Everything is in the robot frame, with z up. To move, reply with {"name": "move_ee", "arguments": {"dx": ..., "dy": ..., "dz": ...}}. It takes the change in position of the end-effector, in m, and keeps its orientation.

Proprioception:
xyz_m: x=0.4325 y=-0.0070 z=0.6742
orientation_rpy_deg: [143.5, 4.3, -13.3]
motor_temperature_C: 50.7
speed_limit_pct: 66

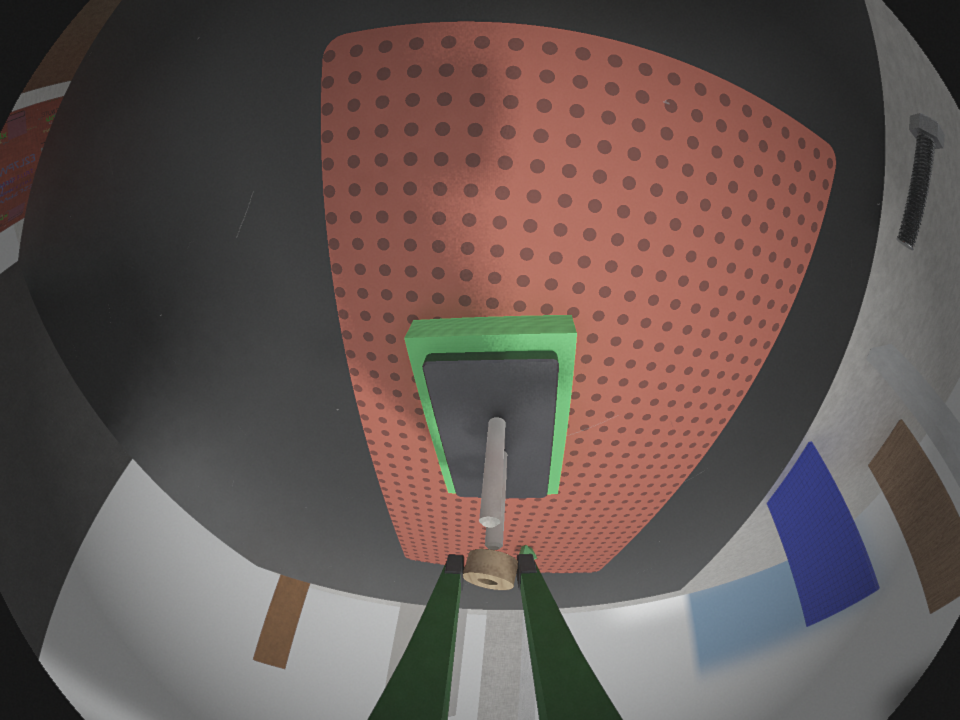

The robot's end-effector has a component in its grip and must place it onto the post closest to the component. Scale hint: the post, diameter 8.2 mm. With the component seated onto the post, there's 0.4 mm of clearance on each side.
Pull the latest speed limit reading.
66%

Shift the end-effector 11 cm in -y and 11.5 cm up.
{"name": "move_ee", "arguments": {"dx": 0.0000, "dy": -0.1100, "dz": 0.1150}}
